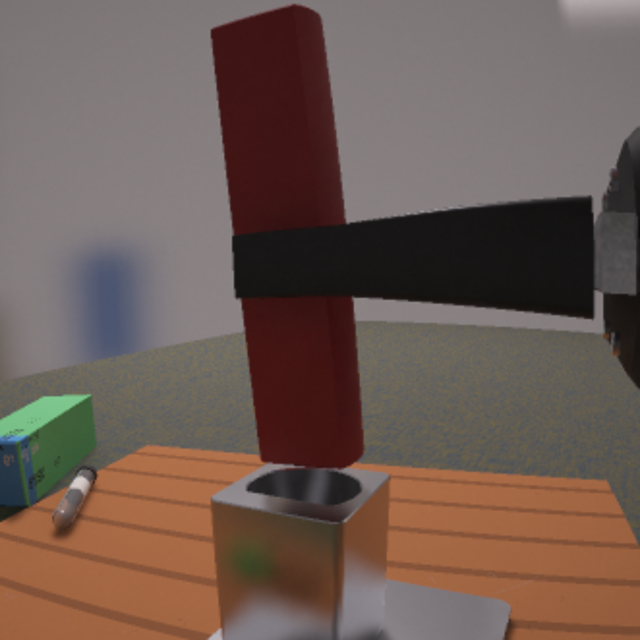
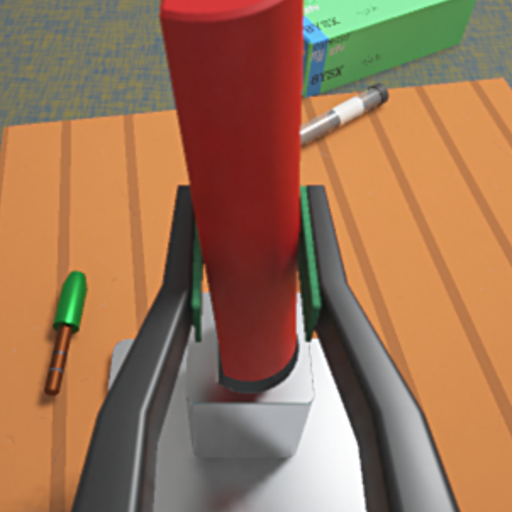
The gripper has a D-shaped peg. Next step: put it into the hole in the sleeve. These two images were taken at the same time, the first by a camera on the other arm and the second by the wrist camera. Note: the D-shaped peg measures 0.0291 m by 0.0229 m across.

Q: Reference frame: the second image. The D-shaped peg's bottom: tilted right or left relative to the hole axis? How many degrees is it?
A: Right, 5°
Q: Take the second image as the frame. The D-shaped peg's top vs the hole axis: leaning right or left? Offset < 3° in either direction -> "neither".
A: Left
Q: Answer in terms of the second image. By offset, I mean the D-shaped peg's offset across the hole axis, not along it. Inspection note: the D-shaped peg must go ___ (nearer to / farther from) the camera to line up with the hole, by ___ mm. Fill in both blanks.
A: Farther from, 2.9 mm
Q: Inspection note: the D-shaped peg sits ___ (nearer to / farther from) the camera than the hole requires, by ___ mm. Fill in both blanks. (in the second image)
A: Nearer to, 2.9 mm
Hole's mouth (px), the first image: (304, 485)
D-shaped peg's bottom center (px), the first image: (312, 456)
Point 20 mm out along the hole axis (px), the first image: (302, 418)
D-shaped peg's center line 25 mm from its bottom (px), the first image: (304, 369)
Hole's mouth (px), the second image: (248, 344)
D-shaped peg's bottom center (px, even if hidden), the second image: (249, 338)
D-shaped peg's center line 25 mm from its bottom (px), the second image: (245, 294)
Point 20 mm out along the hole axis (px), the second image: (250, 314)
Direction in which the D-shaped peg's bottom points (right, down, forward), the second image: [0.08, 0.65, 0.76]
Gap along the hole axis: 9.4 mm
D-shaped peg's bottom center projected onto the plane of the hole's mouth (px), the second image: (248, 352)
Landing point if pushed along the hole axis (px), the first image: (312, 487)
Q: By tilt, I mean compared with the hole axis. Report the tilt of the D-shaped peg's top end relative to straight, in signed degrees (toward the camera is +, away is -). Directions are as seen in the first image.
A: +3°
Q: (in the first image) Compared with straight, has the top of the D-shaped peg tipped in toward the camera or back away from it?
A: It has tipped 3 degrees in toward the camera.
